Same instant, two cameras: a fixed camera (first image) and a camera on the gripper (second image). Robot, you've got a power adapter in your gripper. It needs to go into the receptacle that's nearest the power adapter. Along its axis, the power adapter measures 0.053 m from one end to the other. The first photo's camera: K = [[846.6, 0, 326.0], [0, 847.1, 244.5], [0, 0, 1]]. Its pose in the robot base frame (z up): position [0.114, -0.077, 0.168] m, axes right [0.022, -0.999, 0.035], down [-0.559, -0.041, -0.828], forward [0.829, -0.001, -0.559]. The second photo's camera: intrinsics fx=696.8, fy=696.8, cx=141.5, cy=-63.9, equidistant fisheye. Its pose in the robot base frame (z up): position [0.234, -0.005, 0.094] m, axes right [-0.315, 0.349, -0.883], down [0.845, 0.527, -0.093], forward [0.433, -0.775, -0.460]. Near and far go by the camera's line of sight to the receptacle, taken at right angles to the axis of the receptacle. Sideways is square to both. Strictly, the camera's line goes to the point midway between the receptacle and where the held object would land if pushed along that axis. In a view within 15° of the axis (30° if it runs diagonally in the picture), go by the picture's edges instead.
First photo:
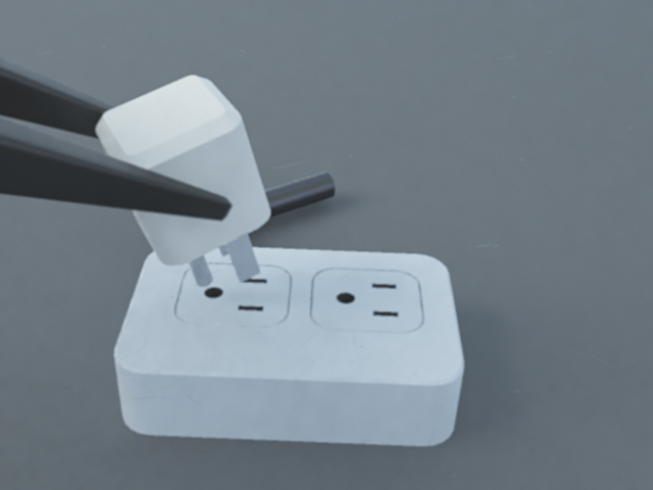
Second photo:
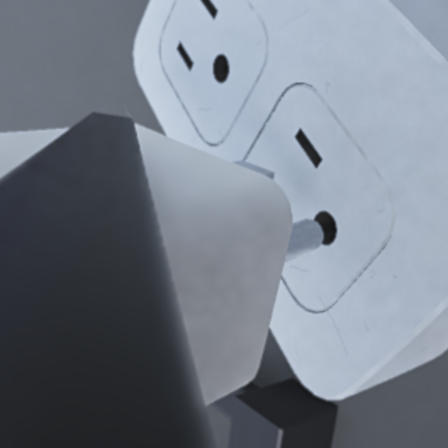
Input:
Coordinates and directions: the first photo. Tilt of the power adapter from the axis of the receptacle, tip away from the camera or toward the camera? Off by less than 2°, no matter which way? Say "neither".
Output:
away

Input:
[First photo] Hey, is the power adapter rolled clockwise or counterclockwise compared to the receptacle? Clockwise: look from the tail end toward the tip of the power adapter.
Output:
counterclockwise

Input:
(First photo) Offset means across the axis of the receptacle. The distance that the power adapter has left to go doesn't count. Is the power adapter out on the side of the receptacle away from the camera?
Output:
Yes

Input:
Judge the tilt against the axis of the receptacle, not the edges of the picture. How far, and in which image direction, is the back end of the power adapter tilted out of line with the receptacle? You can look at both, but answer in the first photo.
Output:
14° to the left

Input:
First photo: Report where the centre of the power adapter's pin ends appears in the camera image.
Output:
(224, 272)

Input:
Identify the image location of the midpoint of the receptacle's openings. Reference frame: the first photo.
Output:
(234, 293)

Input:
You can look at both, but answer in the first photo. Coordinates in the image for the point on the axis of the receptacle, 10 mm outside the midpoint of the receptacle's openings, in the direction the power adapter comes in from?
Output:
(233, 264)

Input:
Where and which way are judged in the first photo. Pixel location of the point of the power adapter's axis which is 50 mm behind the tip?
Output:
(167, 125)

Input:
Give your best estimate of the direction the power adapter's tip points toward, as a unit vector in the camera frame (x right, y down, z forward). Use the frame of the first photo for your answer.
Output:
[0.19, 0.72, 0.67]

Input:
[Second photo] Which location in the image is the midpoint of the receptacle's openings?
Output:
(306, 199)

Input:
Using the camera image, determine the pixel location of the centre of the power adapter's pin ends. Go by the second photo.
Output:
(278, 220)

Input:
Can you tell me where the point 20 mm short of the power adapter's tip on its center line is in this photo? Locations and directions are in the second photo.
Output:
(185, 250)

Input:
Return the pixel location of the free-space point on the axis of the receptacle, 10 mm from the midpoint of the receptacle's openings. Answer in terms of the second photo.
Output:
(254, 207)

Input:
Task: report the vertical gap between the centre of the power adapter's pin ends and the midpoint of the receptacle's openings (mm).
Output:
7 mm

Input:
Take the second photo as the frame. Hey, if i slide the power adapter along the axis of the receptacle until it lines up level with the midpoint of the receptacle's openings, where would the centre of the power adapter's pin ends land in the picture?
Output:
(313, 214)

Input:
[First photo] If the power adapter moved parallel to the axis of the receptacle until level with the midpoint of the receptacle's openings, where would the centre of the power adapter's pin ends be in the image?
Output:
(225, 292)

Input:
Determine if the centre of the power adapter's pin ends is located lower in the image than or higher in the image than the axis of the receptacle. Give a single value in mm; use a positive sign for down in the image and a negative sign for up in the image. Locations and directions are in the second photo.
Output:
2
